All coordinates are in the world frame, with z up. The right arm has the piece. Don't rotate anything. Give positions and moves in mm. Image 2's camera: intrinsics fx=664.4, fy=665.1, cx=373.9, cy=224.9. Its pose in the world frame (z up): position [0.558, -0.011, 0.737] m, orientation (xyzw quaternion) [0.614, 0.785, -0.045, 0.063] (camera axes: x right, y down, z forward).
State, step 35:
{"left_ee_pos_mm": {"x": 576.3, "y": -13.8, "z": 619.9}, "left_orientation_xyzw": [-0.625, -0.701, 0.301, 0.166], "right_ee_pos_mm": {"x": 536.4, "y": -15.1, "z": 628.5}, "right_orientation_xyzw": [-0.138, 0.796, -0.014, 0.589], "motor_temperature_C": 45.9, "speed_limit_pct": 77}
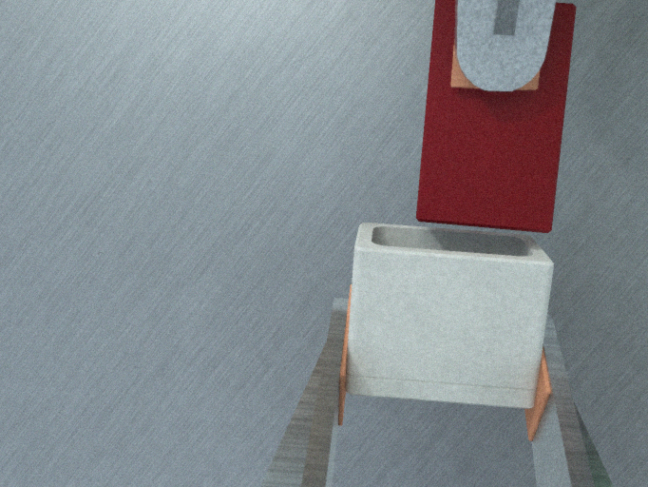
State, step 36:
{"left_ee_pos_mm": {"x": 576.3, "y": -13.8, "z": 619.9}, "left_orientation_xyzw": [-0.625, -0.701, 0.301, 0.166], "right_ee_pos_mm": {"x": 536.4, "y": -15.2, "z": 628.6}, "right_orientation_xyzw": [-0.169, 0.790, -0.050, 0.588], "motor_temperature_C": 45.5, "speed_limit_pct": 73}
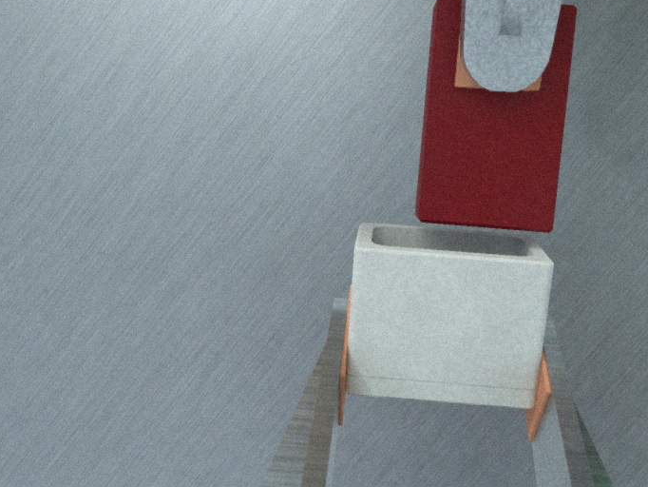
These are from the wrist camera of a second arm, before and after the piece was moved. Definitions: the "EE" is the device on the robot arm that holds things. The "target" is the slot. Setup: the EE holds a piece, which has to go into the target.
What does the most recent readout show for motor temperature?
45.5 C

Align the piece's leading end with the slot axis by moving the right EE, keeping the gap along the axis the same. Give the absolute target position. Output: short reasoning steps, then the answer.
Now at {"x": 536.4, "y": -15.2, "z": 628.6}
Move by {"x": 1.1, "y": -4.5, "z": 2.2}
x: 536.4 + 1.1 = 537.5
y: -15.2 - 4.5 = -19.7
z: 628.6 + 2.2 = 630.8
So: {"x": 537.5, "y": -19.7, "z": 630.8}
